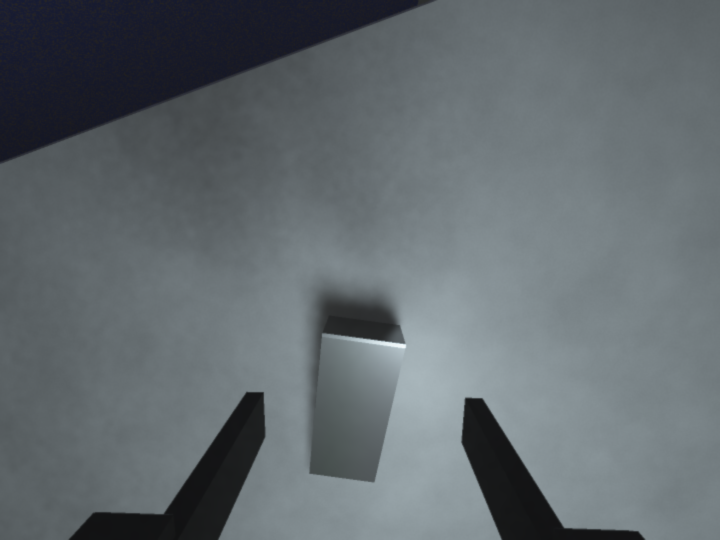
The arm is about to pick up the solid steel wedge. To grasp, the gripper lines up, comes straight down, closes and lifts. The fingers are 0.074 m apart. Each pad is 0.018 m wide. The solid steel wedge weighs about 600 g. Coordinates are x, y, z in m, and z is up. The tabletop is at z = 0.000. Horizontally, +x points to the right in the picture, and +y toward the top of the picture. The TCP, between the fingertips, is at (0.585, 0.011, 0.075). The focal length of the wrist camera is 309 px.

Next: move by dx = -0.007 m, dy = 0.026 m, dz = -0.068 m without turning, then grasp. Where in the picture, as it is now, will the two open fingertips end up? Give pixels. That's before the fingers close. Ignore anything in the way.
(288, 298) and (416, 300)

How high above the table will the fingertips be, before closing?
0.007 m

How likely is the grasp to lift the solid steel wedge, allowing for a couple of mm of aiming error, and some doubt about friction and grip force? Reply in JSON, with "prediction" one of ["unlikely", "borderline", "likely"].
{"prediction": "unlikely"}
